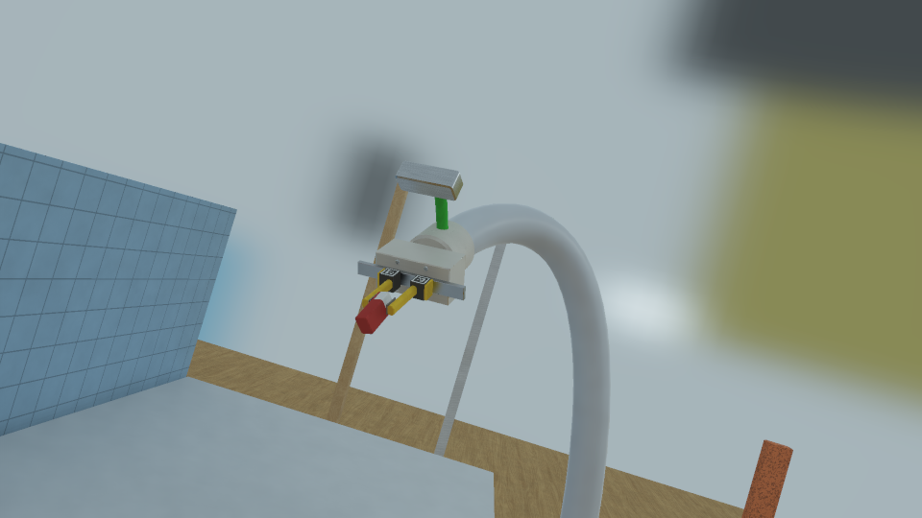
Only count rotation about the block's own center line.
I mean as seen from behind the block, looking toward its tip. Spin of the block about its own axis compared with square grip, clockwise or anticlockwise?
Clockwise

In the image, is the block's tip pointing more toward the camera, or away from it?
Toward
